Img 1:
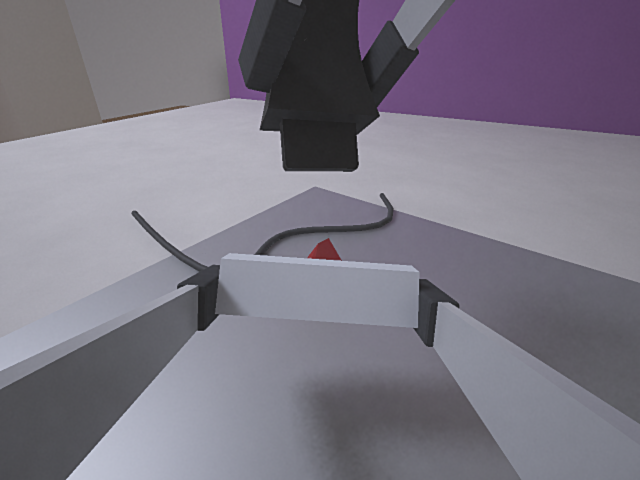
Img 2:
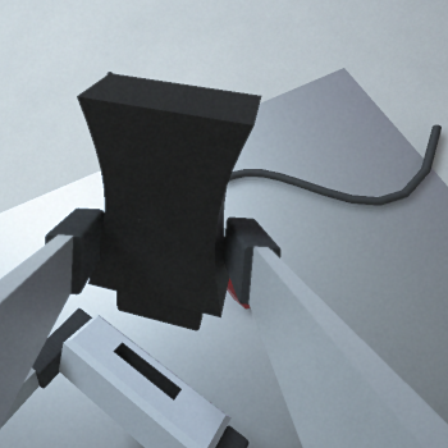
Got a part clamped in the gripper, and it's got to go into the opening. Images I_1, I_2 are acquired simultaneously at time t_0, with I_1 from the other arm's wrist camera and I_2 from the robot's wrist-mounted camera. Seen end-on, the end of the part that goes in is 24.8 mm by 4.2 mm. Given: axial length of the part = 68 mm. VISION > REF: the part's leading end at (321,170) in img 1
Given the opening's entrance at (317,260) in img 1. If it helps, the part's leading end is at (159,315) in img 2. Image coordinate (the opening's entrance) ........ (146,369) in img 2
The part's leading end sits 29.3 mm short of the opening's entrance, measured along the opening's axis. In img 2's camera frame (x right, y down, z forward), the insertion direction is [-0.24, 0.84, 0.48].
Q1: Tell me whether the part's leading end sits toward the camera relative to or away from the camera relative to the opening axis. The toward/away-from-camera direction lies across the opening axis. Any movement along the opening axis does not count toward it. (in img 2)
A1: Toward
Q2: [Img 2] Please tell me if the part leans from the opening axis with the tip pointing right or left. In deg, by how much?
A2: Right, 9.6°
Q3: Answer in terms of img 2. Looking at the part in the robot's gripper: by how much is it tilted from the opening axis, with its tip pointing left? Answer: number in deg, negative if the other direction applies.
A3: -9.6
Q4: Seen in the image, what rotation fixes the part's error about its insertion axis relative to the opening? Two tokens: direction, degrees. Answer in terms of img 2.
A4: clockwise 18.5
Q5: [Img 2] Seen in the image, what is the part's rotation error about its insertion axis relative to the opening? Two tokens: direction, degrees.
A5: anticlockwise 18.5
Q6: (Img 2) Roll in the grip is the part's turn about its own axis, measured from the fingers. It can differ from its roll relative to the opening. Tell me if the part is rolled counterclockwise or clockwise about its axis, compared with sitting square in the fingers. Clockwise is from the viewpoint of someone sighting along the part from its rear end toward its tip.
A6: Clockwise
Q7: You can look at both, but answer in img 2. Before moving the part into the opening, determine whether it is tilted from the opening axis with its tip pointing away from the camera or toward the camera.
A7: Away
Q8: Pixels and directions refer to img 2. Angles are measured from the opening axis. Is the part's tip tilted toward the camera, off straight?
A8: No.
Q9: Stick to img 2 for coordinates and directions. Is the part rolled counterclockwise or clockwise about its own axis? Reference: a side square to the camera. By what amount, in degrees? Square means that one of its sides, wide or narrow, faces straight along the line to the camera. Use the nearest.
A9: Clockwise, 13.9°
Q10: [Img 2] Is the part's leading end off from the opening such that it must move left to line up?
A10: No
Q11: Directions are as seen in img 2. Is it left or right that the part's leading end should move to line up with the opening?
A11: Right
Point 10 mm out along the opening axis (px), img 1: (319,230)
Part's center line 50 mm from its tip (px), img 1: (310,18)
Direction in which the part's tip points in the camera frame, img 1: [0.07, 1.00, -0.02]
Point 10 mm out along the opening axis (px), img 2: (152,350)
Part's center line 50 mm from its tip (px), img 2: (168,167)
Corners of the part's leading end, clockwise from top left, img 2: (123,300), (199,320), (197,331), (118,310)
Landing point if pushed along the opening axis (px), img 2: (140,375)
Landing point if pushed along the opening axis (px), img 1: (315,260)
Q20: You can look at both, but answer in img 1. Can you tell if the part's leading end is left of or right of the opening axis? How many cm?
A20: 0.0 cm
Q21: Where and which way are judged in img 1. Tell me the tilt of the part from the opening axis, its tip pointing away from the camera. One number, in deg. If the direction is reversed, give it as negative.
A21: 5.5
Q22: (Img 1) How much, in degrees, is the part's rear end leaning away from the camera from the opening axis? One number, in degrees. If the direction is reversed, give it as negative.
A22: -5.5
